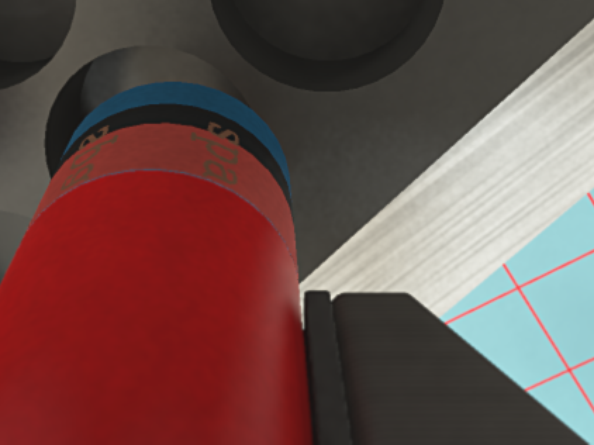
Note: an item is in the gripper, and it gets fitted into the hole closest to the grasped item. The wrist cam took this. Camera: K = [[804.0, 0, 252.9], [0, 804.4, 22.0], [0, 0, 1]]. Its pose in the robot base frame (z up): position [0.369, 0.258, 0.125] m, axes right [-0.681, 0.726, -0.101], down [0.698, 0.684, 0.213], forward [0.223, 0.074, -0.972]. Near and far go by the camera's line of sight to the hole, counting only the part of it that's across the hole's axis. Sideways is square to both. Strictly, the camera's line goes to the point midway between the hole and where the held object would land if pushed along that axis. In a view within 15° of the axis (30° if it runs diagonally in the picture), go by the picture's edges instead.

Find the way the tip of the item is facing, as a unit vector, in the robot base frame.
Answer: [0.00, -0.14, -0.99]

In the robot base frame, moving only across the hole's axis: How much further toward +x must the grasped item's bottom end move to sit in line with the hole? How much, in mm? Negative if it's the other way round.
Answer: +3.9

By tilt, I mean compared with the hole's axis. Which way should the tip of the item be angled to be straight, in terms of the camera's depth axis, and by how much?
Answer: Away from the camera, 2°

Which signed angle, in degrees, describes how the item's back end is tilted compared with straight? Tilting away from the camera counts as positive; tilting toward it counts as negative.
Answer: +2°

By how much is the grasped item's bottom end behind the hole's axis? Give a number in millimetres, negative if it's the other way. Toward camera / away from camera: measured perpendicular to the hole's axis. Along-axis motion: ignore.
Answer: -2.9

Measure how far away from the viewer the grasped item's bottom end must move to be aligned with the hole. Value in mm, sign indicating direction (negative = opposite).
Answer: +2.9

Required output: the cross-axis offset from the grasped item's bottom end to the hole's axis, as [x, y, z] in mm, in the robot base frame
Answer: [3.9, -3.4, 0.0]
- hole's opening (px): [152, 153]
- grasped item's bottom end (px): [175, 186]
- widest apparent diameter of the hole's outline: 222 px
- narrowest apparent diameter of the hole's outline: 204 px
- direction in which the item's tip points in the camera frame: [0.00, -0.31, 0.95]
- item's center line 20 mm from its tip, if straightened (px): [132, 277]
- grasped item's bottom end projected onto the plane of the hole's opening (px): [192, 151]
